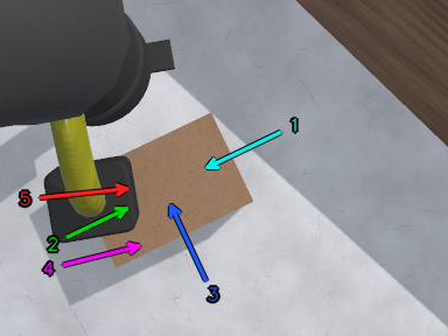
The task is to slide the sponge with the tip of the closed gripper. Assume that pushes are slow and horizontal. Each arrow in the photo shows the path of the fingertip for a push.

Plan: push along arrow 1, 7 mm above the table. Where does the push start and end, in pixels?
From (279, 132) to (207, 167)

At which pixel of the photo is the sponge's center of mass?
(165, 188)

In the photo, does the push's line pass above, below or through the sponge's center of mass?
Through it

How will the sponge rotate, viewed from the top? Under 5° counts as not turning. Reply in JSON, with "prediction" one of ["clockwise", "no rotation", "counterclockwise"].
{"prediction": "no rotation"}
